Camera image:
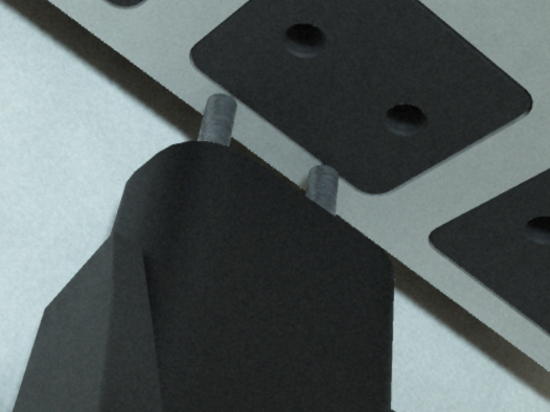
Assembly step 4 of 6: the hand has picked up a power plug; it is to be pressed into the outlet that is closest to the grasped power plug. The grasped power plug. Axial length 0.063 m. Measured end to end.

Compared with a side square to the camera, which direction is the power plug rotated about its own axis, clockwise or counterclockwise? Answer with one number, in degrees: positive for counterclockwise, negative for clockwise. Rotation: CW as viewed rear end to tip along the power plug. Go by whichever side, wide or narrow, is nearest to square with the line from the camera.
-34

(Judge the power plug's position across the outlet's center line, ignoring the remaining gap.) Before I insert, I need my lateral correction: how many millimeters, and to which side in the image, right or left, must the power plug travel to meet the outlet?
10.2 mm, right

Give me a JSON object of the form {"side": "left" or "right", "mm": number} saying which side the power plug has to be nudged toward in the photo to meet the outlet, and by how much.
{"side": "right", "mm": 10.2}

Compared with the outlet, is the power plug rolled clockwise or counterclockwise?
counterclockwise

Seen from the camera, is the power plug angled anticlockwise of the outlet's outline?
Yes

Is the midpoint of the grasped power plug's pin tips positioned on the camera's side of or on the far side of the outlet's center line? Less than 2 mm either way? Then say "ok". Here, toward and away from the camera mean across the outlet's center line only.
far side
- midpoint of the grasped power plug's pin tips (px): [273, 138]
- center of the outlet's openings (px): [355, 81]
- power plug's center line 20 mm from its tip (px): [256, 246]
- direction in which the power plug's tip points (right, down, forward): [0.23, -0.61, 0.76]
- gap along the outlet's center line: 1.2 mm
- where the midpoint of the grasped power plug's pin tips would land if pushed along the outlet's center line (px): [274, 132]
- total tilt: 0°
